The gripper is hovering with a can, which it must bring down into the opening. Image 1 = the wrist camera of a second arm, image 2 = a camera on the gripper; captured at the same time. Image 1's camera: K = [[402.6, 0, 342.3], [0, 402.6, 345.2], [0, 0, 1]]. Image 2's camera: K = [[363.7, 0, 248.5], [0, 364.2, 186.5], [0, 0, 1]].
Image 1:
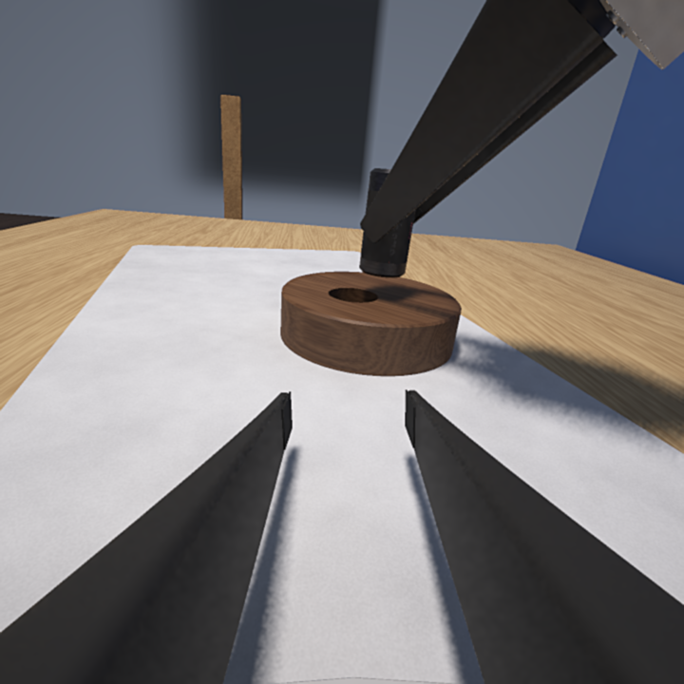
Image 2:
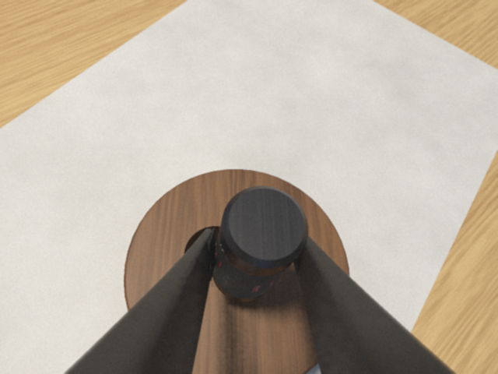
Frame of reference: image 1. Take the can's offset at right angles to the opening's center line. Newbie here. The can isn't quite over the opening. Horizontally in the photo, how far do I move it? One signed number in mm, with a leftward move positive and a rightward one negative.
+15.8 mm
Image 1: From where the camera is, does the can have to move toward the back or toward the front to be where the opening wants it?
front
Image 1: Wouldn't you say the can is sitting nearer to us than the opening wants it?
No
